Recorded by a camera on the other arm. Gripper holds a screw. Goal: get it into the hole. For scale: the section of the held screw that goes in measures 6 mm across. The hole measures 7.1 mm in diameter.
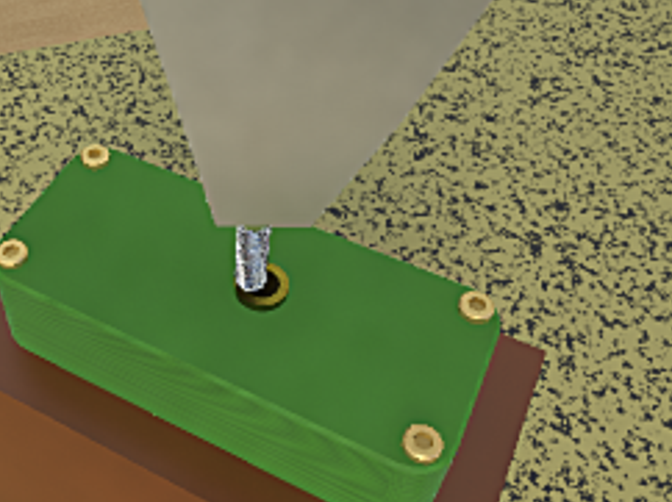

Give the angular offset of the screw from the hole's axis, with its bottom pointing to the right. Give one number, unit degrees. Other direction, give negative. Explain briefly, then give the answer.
Bottom at [250, 279]
10 mm back along its center line: [252, 246]
If it were straight, that would be at [252, 246]
The difference has a component of 0.0 px to the right
At about 5.5 px/mm, that's 0.0 / 5.5 = 0.0 mm
Its rear end leans asin(0.0 / 10) = 0° that way
Answer: 0
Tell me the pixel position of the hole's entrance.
[261, 282]
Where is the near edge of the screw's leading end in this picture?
[249, 291]
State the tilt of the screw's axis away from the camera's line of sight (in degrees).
37
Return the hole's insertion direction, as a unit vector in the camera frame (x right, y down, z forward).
[0.04, 0.67, 0.74]
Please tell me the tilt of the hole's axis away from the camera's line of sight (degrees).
36
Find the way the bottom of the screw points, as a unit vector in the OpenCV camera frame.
[0.04, 0.67, 0.74]
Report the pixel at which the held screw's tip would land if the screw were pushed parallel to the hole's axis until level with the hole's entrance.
[250, 283]
